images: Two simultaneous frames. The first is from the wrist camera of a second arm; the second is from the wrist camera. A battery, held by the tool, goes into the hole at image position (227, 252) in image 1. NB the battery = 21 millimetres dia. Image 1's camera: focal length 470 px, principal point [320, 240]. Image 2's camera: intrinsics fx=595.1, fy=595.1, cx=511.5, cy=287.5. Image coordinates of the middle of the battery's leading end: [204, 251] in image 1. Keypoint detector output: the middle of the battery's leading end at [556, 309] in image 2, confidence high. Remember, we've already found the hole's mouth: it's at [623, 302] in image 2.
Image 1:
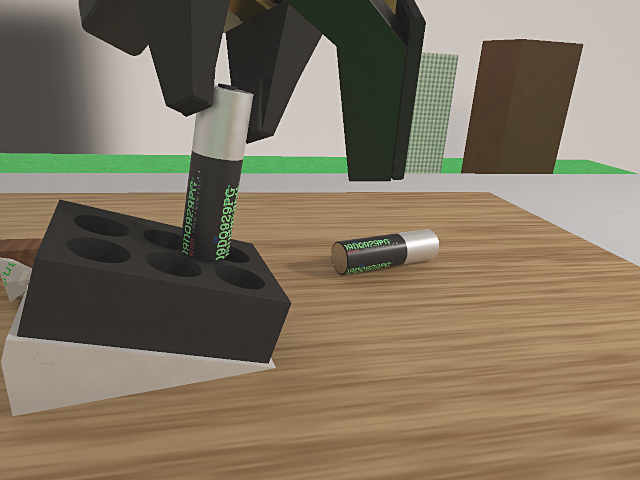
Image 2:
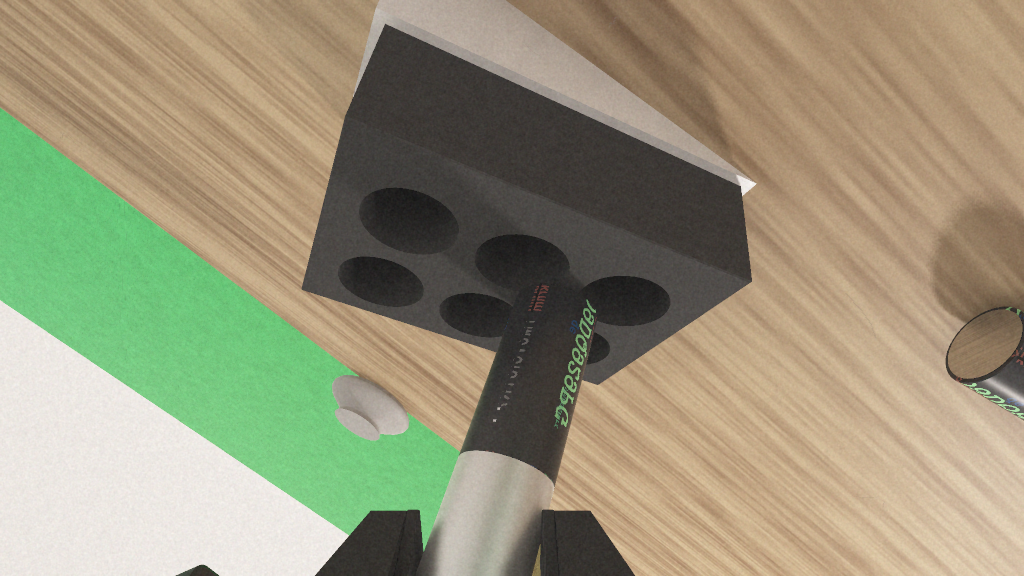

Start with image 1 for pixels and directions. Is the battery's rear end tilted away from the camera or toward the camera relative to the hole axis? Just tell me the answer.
toward
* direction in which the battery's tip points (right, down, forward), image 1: [-0.21, 0.93, 0.32]
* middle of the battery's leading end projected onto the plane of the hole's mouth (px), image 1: [203, 254]
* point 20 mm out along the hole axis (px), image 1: [240, 213]
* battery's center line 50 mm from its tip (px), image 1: [220, 138]
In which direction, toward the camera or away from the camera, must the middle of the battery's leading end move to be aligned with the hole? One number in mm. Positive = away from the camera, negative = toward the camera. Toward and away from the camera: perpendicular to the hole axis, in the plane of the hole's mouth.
13.2
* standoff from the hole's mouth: 1.7 mm
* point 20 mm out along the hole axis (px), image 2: [621, 376]
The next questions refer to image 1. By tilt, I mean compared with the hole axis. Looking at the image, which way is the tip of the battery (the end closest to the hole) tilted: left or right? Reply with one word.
right
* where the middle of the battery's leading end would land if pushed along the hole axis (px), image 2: [557, 303]
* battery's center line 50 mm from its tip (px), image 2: [496, 503]
